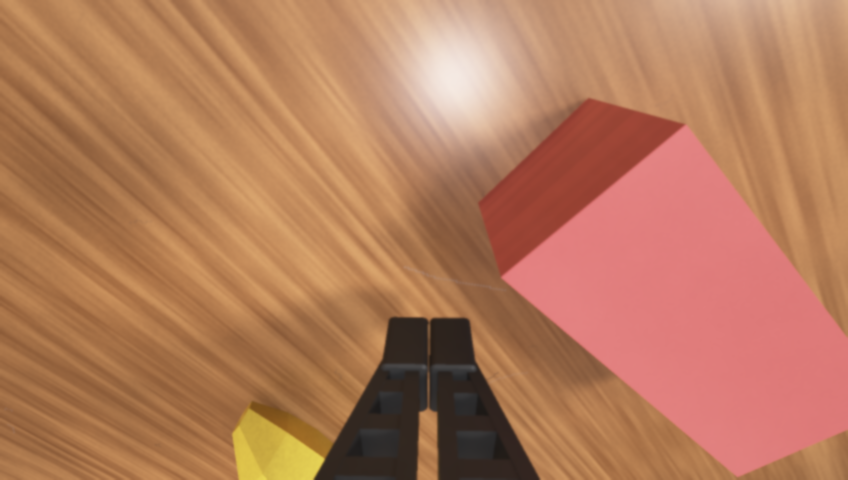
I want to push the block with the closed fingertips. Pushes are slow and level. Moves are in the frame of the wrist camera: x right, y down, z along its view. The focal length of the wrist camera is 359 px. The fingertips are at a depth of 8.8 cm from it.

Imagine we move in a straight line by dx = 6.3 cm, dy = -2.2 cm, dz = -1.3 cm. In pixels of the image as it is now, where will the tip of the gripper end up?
[733, 251]

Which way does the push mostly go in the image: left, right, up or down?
right

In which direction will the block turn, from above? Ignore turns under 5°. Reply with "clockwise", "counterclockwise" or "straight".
clockwise

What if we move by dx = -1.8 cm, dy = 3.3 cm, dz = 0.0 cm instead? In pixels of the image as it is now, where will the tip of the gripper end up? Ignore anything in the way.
[355, 472]
